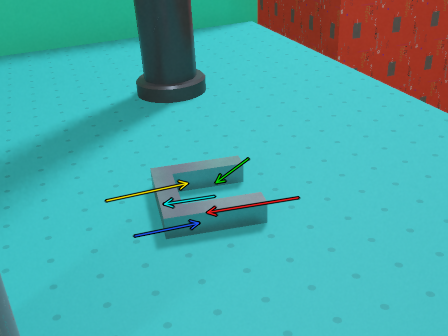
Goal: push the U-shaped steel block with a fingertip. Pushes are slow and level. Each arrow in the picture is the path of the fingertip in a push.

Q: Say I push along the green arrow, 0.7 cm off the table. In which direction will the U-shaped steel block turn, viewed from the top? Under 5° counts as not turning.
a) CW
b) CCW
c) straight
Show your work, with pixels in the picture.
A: The push goes from [248, 158] to [216, 182].
In the picture, it goes mostly left.
The center of mass is at [195, 195].
The push's line passes through the center of mass.
Pushing left, through the center of mass, slides it with almost no turn.
Answer: c
